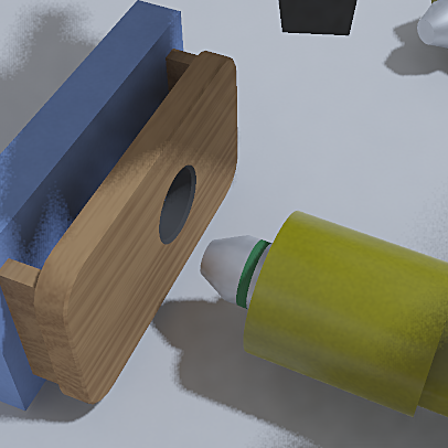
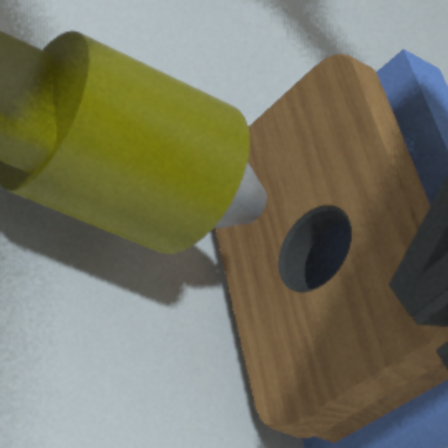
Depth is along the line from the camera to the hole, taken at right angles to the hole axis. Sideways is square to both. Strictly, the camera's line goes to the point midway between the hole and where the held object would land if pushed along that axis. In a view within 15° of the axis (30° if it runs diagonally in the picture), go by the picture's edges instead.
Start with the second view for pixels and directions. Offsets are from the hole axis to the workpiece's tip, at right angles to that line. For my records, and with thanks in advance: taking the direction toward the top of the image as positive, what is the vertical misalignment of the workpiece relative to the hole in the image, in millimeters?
+2 mm

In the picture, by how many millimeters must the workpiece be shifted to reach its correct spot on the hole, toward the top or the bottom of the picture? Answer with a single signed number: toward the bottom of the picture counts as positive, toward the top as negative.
+2 mm

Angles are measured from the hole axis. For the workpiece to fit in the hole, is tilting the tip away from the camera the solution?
Yes

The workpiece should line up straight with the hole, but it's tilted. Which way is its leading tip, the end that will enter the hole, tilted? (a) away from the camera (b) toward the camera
b

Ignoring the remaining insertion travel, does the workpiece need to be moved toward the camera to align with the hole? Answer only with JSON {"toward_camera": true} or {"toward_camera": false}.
{"toward_camera": true}

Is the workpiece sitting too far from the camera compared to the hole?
Yes

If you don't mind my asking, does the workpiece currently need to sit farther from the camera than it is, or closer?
closer
